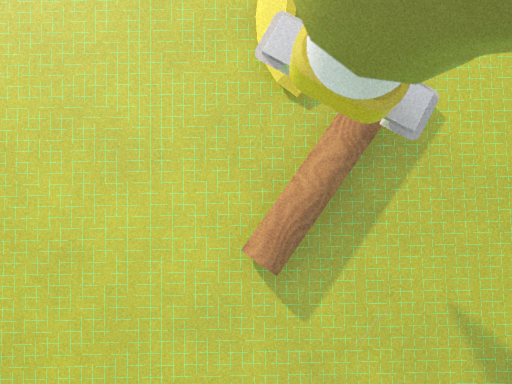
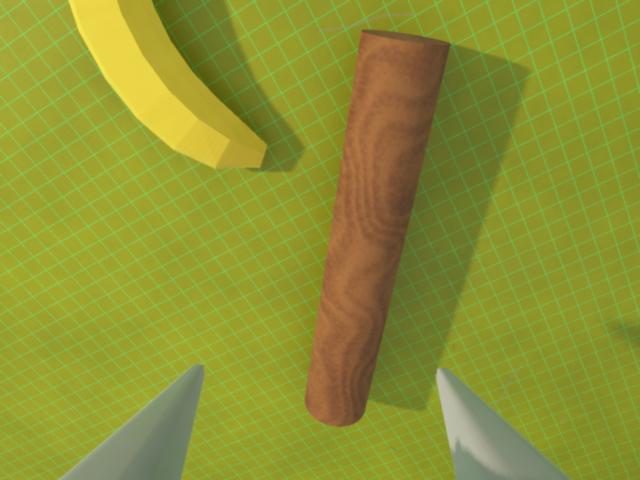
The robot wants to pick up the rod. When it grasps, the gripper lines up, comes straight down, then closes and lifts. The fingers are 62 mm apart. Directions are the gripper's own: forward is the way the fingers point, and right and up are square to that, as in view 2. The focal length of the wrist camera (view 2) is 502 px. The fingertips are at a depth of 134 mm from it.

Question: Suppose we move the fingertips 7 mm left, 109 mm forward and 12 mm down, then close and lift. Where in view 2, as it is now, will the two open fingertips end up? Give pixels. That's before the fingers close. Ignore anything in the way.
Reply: (241, 228) and (373, 229)

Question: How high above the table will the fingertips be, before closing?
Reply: 7 mm

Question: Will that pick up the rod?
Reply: No.
